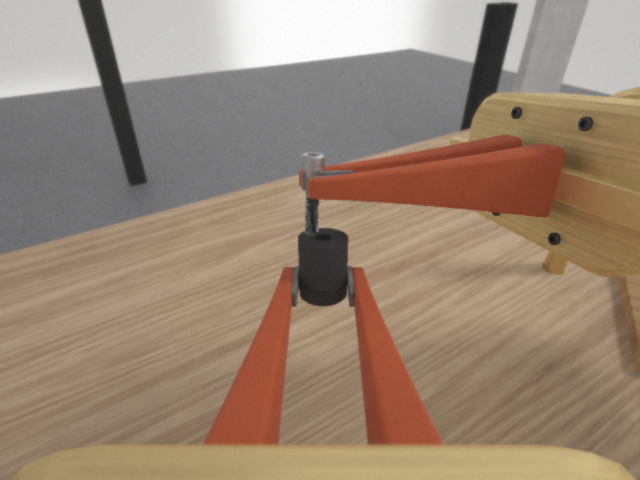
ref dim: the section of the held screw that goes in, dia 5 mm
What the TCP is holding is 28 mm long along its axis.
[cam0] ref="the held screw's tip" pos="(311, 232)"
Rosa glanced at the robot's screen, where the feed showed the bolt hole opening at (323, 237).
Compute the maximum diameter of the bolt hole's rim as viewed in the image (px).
17
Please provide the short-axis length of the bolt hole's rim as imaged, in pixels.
7
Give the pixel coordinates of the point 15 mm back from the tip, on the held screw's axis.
(312, 191)
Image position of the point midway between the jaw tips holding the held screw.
(304, 183)
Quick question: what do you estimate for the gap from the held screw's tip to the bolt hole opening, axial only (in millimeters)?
2
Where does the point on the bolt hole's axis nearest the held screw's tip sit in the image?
(323, 231)
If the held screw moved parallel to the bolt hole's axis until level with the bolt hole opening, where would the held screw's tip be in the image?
(311, 238)
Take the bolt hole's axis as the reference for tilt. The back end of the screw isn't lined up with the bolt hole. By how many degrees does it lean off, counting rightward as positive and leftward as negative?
+2°
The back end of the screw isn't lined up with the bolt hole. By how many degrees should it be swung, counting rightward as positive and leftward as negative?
-2°
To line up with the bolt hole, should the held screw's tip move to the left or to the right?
right
